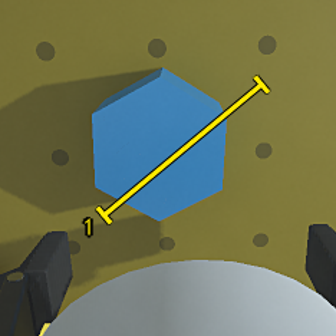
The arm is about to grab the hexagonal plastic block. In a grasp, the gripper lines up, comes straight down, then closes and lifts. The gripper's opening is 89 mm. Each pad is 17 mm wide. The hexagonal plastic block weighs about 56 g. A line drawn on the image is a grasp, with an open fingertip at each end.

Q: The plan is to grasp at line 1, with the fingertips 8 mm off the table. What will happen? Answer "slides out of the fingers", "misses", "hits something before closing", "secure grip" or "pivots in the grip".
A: secure grip
